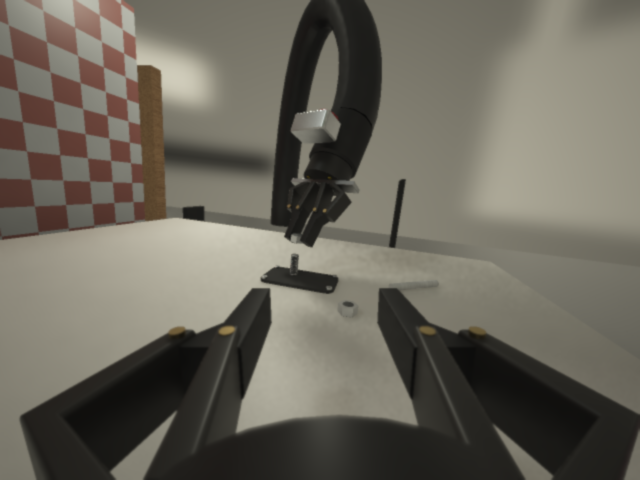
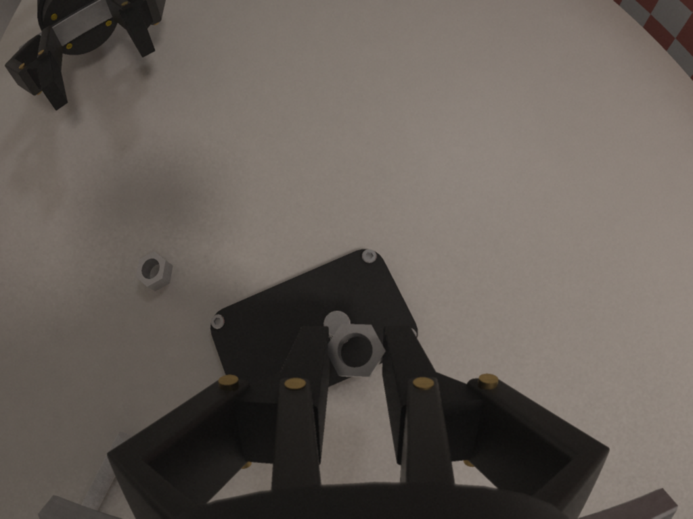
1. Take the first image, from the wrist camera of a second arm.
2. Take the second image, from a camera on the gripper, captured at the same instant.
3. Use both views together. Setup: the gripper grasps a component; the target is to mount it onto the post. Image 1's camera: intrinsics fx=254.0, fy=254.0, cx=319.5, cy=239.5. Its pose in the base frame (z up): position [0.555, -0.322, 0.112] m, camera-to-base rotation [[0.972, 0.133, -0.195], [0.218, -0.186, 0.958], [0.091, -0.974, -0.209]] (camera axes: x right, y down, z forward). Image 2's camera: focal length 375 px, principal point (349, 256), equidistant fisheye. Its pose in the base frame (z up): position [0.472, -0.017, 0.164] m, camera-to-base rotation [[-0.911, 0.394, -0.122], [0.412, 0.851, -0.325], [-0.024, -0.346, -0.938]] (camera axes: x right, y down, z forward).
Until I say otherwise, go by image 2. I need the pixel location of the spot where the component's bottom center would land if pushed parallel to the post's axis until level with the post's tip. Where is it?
(357, 356)
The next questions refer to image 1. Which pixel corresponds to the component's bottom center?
(297, 241)
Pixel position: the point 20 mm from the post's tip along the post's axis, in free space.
(296, 238)
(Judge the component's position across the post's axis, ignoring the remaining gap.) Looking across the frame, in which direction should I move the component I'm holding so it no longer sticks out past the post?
To the left.
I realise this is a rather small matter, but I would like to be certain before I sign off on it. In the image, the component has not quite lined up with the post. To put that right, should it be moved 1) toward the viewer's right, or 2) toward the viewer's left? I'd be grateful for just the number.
2
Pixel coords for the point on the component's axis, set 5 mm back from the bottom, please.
(298, 237)
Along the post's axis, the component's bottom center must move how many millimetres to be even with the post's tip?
12.7 mm
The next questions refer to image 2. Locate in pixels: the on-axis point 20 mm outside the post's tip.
(333, 312)
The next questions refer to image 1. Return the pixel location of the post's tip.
(295, 254)
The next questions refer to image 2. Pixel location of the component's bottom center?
(357, 352)
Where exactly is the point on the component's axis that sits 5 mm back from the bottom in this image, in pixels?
(355, 351)
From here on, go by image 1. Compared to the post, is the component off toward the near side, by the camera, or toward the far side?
Toward the far side, 13.9 mm.
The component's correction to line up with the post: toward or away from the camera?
Toward
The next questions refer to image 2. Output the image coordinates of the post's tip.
(336, 323)
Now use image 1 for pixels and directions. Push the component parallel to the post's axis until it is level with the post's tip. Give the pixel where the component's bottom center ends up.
(297, 251)
